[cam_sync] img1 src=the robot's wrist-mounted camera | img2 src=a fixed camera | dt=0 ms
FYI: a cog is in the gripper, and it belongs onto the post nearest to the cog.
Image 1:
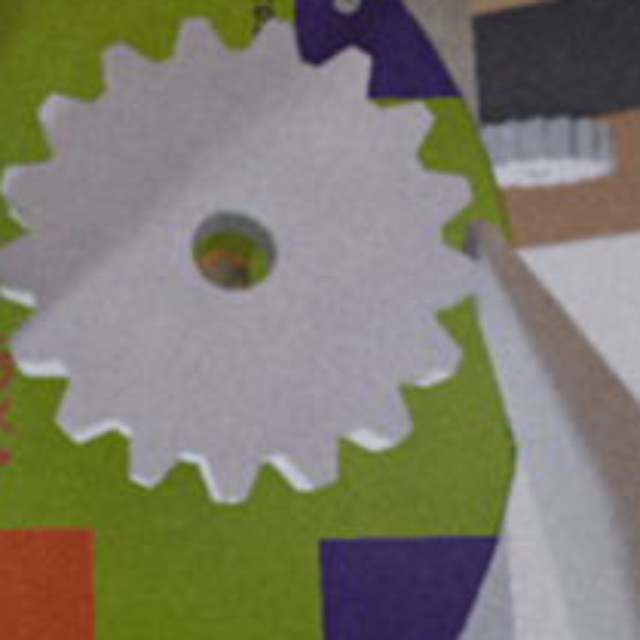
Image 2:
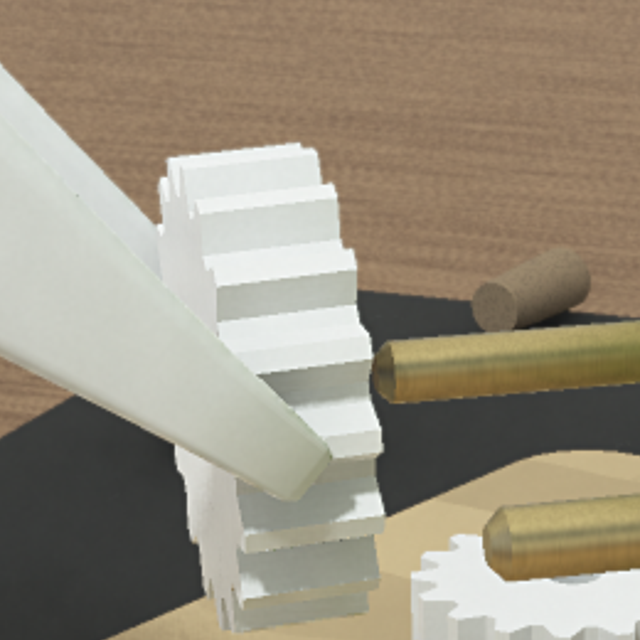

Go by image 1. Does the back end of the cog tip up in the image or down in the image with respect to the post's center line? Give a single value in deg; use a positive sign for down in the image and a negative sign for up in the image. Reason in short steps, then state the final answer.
Leading end at [227, 270]
10 mm back along its center line: [232, 255]
If it were straight, that would be at [236, 259]
The difference has a component of 3.6 px up in the image
At about 9.16 px/mm, that's 3.6 / 9.16 = 0.4 mm
Its back end leans asin(0.4 / 10) = 2° that way, so its leading end points down in the image
Final answer: -2

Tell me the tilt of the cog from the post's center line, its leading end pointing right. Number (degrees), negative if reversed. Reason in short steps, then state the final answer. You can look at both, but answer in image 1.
Leading end at [227, 270]
10 mm back along its center line: [232, 255]
If it were straight, that would be at [236, 259]
The difference has a component of 3.6 px left
At about 9.2 px/mm, that's 3.6 / 9.2 = 0.4 mm
Its back end leans asin(0.4 / 10) = 2° that way, so its leading end points right
Final answer: 2
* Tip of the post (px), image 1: [222, 276]
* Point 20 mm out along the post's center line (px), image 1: [240, 253]
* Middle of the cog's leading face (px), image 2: [328, 377]
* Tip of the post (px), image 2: [375, 373]
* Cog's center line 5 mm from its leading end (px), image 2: [283, 383]
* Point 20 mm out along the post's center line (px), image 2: [194, 388]
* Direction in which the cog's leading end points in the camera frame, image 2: [0.96, -0.11, 0.24]
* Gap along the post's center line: 5.2 mm
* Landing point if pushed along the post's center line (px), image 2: [375, 373]
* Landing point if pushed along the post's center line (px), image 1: [222, 276]
